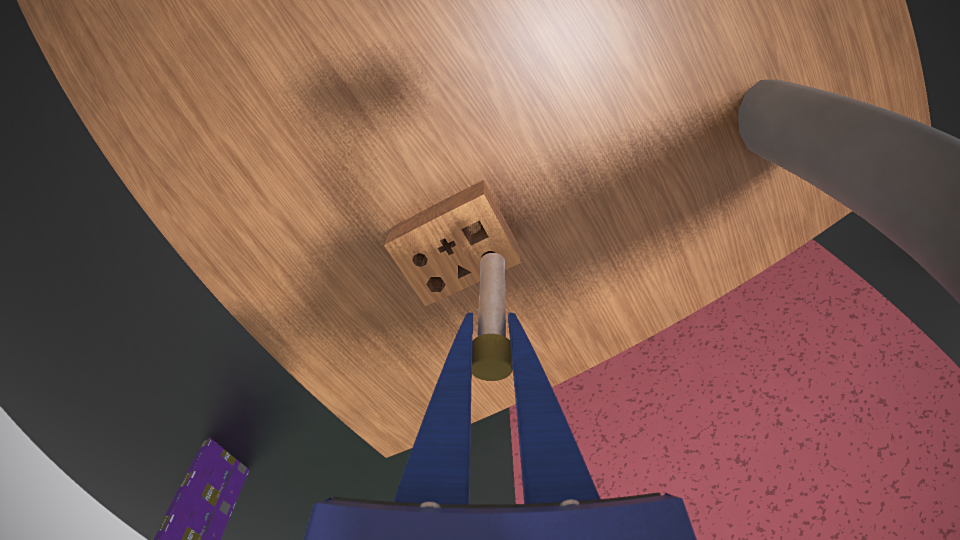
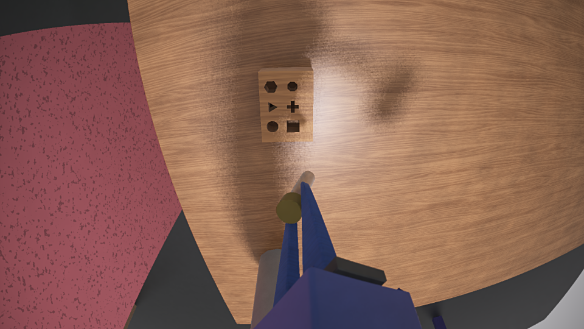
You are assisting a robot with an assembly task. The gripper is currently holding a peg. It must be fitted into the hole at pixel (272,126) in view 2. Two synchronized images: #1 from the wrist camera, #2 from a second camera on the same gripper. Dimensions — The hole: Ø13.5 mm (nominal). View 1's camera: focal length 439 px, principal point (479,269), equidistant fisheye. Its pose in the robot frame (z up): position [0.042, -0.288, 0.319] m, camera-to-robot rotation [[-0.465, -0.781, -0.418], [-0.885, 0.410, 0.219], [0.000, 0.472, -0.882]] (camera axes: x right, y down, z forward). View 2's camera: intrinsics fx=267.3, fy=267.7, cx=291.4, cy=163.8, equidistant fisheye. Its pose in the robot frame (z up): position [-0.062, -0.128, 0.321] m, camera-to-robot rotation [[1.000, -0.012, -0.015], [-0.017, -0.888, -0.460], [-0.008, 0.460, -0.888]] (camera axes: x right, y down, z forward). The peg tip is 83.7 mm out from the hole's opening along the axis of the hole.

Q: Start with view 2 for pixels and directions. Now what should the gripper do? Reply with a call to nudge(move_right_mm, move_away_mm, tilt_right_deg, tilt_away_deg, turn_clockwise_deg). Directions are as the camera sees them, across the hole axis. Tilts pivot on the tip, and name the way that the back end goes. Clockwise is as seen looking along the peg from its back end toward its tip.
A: nudge(-37.8, -15.6, 14, 8, 0)
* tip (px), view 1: (492,261)
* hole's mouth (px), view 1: (490,259)
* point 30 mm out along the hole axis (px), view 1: (491,279)
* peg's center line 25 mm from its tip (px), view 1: (492,298)
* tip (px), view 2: (308,177)
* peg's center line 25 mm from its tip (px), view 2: (301,188)
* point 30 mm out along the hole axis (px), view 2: (270,136)
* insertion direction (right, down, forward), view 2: [0.01, -0.46, 0.89]
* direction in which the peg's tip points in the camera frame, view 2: [0.25, -0.30, 0.92]
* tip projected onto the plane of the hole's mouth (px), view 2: (304,141)
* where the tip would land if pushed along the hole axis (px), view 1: (489,206)
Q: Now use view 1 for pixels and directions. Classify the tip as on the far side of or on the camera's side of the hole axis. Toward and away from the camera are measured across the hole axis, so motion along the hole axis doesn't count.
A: camera's side
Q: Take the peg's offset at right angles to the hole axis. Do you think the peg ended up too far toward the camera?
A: Yes
